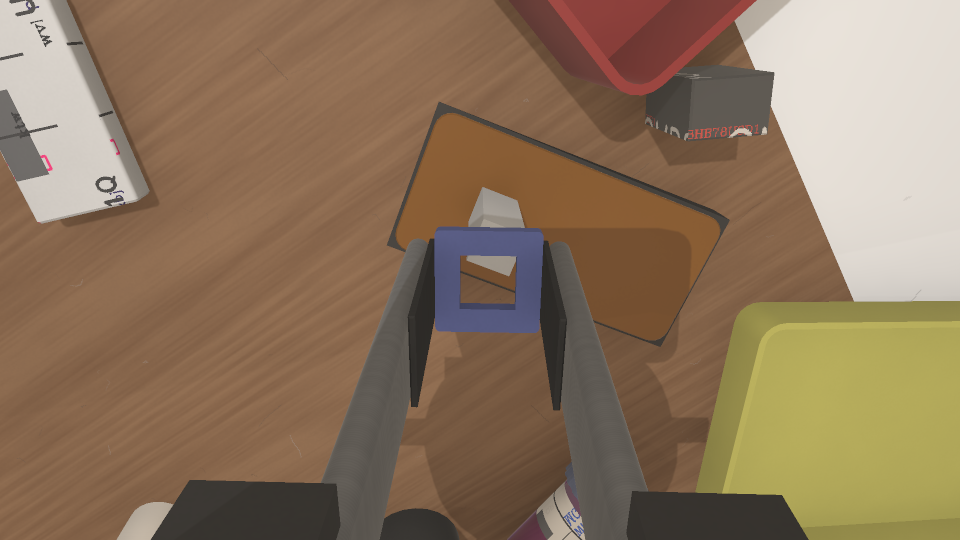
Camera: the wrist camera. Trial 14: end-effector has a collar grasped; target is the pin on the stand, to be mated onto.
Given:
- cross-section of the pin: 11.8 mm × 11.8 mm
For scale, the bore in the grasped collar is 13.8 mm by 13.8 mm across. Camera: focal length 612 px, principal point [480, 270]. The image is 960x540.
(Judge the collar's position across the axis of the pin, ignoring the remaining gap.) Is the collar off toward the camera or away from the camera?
away from the camera
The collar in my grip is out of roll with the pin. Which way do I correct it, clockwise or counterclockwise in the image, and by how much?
Clockwise, by 21°.
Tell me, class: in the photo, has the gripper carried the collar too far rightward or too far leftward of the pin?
It has carried it too far leftward.
